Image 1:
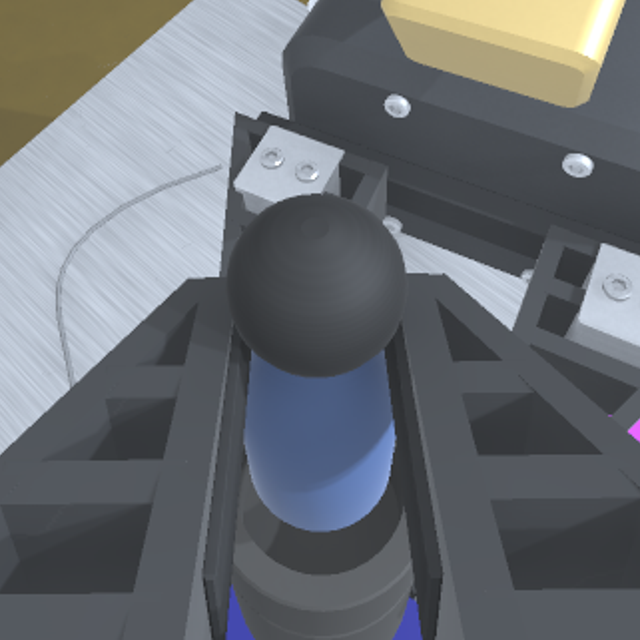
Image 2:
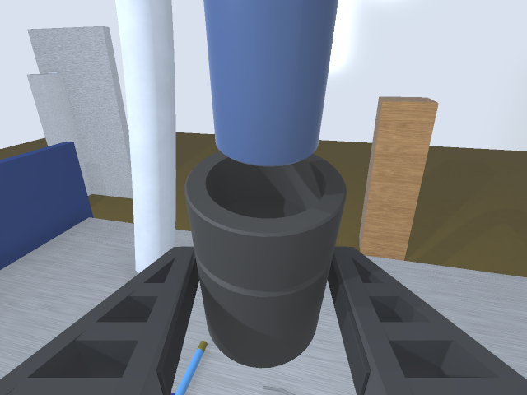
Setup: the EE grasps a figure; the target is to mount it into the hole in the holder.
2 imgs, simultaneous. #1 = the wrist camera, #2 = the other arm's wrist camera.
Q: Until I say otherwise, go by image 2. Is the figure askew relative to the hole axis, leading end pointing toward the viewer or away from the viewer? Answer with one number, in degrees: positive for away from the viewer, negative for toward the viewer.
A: 0
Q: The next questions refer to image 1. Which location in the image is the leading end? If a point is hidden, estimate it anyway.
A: (319, 457)
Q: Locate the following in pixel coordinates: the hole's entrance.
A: (320, 481)
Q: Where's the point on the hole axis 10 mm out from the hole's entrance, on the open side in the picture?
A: (319, 451)
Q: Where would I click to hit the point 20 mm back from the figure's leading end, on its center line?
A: (318, 384)
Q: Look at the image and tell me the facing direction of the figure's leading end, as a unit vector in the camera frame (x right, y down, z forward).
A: [0.03, 0.69, 0.73]
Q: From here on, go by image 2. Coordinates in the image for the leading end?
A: (266, 141)
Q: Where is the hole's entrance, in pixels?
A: (265, 179)
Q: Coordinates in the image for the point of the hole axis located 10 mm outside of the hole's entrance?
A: (267, 131)
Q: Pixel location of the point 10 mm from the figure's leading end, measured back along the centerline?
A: (268, 84)
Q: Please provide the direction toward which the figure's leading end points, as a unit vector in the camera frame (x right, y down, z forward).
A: [-0.02, 0.80, 0.60]
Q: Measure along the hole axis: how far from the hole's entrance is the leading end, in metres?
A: 0.0081 m
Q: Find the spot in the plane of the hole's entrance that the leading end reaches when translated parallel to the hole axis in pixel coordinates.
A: (265, 179)
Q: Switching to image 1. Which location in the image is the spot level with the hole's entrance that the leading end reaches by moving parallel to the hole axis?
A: (320, 481)
